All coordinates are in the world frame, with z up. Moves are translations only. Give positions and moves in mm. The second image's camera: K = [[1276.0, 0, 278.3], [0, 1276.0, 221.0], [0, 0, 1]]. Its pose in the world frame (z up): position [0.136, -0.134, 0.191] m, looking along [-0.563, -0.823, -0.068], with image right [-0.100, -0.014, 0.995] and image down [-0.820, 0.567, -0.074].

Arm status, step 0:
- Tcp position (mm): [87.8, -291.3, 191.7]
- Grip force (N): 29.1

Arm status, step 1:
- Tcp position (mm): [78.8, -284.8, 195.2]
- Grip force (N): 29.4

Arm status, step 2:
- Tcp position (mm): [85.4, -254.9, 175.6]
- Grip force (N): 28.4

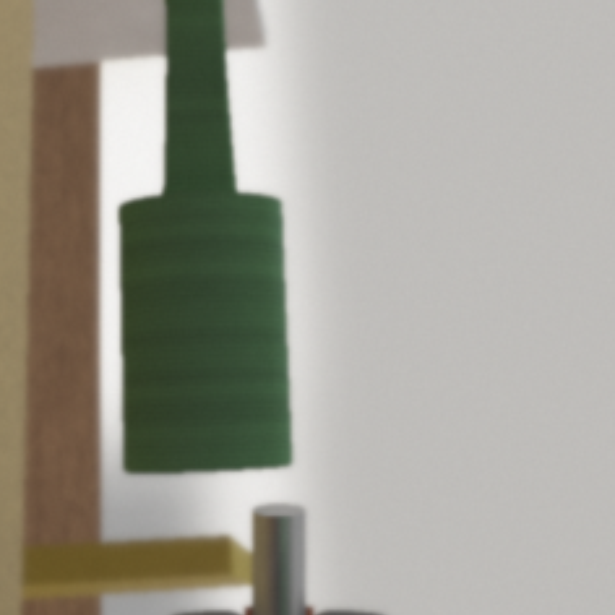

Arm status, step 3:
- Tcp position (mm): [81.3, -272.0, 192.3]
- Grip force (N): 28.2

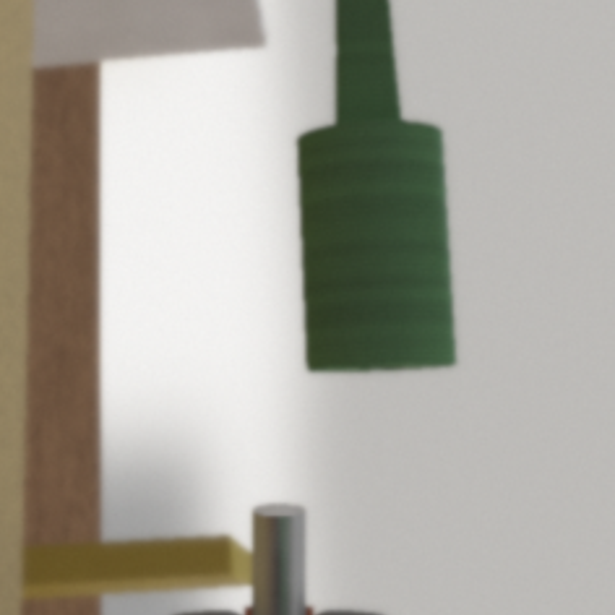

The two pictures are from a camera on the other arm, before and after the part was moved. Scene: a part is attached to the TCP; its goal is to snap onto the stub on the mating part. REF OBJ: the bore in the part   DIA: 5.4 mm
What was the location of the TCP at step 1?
[78.8, -284.8, 195.2]
